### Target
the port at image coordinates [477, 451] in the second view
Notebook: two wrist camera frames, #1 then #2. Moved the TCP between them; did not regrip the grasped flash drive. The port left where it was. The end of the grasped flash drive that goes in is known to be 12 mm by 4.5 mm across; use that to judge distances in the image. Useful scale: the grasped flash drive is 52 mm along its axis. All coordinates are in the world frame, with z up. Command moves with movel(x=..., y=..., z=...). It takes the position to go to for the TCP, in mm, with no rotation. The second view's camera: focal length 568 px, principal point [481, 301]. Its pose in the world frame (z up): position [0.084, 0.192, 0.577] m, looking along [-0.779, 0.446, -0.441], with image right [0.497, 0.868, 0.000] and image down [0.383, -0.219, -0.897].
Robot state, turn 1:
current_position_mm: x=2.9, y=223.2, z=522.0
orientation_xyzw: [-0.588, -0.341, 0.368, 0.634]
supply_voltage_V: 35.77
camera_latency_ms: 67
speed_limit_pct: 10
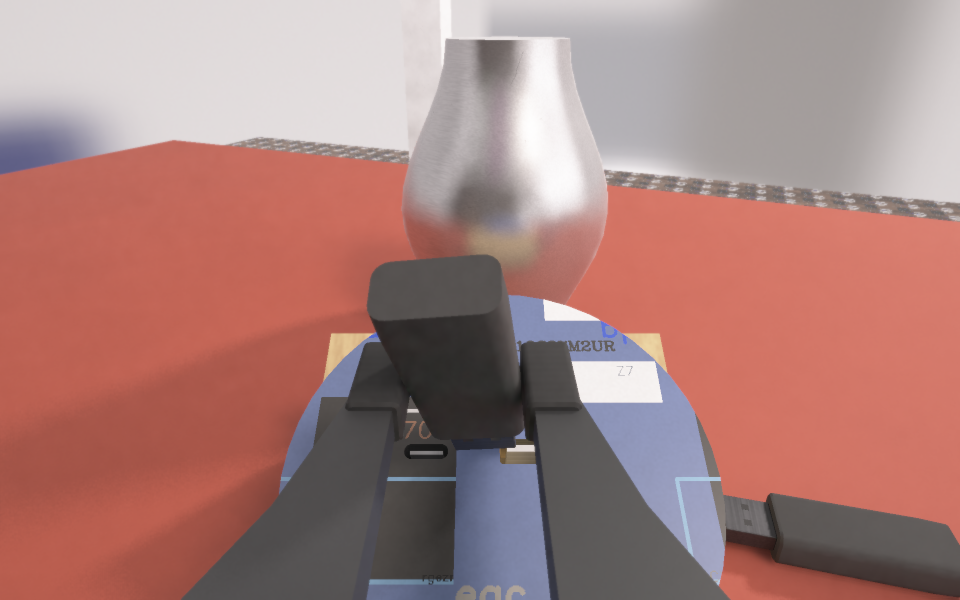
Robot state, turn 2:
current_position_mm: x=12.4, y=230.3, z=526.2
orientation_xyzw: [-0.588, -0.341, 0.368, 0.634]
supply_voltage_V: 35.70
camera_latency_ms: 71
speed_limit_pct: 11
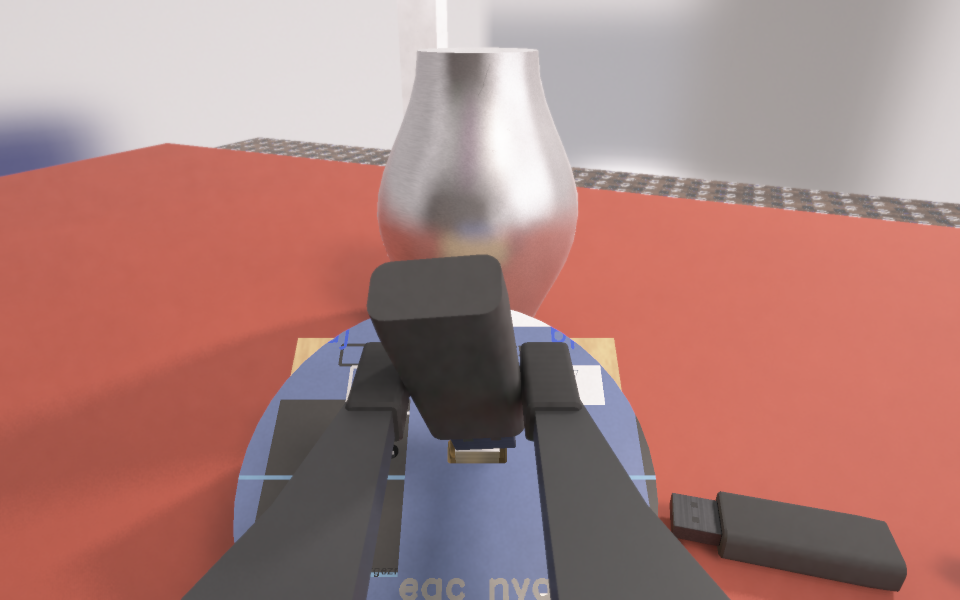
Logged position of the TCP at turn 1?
x=2.9, y=223.2, z=522.0

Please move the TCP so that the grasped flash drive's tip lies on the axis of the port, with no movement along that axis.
movel(x=11.2, y=229.0, z=526.4)

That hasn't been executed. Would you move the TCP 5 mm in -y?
movel(x=12.4, y=225.3, z=526.2)
